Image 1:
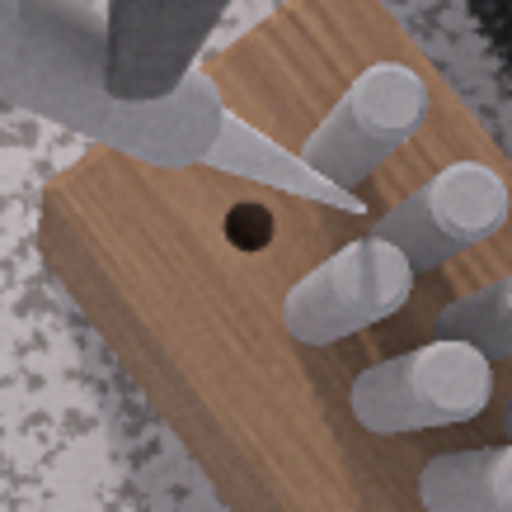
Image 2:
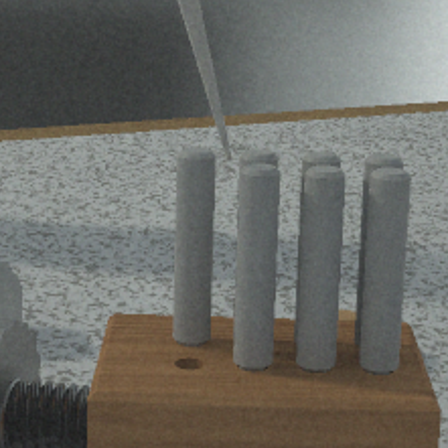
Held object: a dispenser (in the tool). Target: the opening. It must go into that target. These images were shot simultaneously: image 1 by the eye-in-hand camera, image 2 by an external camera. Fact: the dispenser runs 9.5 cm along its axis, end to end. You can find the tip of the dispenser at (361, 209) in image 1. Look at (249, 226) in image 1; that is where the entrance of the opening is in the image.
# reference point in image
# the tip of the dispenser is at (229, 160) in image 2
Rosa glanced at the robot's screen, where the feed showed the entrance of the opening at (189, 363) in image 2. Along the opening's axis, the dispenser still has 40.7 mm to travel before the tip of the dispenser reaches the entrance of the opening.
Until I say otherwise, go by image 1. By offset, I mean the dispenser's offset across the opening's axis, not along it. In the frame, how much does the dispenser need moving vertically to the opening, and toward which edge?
3.4 mm, toward the top edge
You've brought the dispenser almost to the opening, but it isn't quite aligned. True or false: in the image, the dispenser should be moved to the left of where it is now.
True
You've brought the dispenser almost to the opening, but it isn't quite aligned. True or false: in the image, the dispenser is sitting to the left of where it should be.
False
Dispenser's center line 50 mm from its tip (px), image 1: (197, 128)
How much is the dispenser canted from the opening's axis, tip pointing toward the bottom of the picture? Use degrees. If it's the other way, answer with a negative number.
0.1
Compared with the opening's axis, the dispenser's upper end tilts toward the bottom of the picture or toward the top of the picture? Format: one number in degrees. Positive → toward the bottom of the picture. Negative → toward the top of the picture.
-0.1
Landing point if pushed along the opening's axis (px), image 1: (305, 255)
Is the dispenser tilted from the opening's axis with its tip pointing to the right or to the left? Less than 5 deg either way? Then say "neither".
Right
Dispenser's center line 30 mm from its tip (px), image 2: (194, 21)
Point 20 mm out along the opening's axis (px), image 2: (192, 266)
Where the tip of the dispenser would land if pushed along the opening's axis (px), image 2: (223, 359)
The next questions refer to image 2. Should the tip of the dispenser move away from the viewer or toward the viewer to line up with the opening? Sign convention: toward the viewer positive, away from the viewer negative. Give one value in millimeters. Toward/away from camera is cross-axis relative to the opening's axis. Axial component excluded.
3.1
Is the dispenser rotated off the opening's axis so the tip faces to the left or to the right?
Right
